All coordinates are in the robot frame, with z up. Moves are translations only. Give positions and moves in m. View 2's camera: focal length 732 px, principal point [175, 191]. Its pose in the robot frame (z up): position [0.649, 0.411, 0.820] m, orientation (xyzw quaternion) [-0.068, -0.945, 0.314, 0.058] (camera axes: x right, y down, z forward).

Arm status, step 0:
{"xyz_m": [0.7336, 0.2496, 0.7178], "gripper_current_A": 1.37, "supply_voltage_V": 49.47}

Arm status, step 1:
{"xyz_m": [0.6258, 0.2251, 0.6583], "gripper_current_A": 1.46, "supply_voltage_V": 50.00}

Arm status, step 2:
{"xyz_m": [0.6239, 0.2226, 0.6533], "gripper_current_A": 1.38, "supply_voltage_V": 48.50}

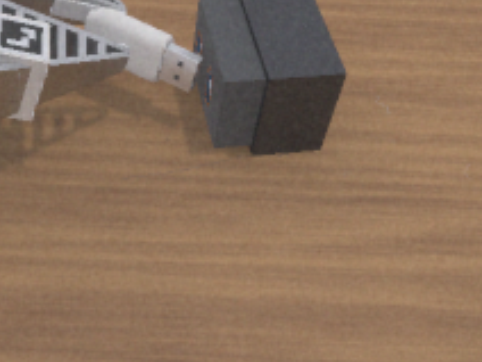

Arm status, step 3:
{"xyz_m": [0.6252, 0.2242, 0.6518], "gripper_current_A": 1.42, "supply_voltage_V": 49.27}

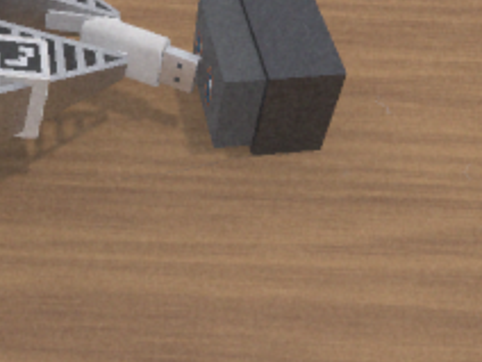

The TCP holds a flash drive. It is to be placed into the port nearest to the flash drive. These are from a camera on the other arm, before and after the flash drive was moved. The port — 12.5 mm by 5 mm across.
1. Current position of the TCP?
[0.6252, 0.2242, 0.6518]
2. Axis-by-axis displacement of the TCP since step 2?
[0.0013, 0.0016, -0.0015]
